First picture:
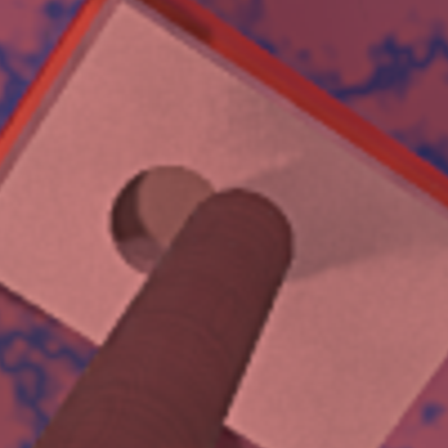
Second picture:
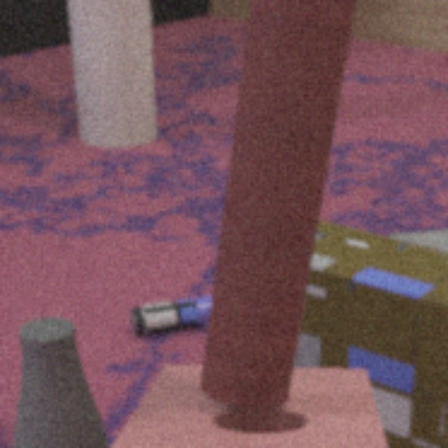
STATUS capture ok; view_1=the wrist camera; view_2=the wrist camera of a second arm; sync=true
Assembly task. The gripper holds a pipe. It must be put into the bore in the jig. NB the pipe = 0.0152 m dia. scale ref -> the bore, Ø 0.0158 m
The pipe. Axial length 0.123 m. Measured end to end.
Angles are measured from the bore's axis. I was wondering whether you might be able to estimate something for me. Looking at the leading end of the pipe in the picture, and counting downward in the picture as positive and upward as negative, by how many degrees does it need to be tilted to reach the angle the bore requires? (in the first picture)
+2°
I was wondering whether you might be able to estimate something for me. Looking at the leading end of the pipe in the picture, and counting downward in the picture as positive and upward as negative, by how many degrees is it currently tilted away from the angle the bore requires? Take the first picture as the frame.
-2°
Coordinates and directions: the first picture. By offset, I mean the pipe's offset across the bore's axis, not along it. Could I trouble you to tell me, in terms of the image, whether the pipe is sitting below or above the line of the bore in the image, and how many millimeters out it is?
Below, 2 mm
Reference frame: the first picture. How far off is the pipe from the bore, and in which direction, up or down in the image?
2 mm down
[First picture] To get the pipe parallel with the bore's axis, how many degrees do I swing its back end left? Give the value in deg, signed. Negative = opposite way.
-13
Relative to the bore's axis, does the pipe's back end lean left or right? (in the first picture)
Left
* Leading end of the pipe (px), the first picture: [237, 244]
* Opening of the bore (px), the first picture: [167, 222]
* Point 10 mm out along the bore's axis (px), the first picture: [171, 238]
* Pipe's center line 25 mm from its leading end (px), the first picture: [210, 294]
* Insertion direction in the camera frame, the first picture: [-0.01, -0.30, 0.95]
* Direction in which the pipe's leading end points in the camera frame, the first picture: [0.21, -0.32, 0.92]
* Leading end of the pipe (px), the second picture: [244, 390]
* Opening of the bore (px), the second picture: [260, 420]
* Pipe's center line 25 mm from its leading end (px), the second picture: [266, 247]
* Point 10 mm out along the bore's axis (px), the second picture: [261, 359]
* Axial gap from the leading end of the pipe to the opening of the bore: 3 mm
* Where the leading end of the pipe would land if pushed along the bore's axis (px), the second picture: [244, 407]
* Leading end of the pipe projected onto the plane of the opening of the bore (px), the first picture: [235, 239]
